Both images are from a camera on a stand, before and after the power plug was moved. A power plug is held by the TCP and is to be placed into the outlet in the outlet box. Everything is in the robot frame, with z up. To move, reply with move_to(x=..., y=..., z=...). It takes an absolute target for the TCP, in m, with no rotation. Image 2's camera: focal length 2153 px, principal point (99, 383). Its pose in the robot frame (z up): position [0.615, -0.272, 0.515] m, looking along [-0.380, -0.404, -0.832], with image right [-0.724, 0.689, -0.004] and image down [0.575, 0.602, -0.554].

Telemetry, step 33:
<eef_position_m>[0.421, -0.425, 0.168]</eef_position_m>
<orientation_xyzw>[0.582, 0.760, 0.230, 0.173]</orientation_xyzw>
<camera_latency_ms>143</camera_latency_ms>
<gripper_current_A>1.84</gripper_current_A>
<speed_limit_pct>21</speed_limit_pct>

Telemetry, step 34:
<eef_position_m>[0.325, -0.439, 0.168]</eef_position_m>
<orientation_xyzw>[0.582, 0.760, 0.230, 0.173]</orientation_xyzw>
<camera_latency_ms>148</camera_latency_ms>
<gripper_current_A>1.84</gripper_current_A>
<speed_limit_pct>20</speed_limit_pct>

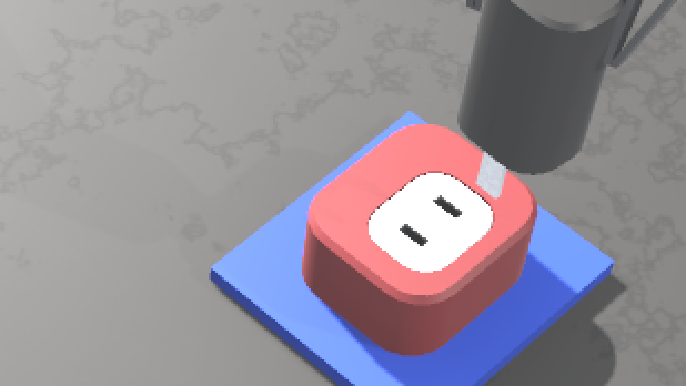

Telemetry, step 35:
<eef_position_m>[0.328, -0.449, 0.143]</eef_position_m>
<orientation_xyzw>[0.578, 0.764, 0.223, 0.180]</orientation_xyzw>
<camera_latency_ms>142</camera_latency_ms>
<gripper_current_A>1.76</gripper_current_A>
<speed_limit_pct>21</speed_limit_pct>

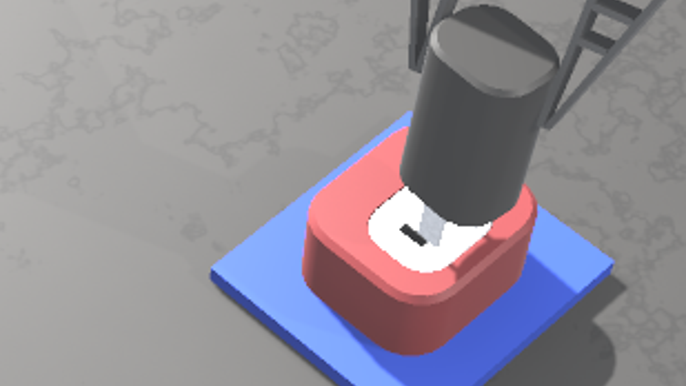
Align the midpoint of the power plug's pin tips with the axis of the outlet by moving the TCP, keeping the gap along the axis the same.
move_to(x=0.328, y=-0.454, z=0.143)
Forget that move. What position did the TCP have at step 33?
[0.421, -0.425, 0.168]
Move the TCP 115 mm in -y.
move_to(x=0.328, y=-0.564, z=0.143)
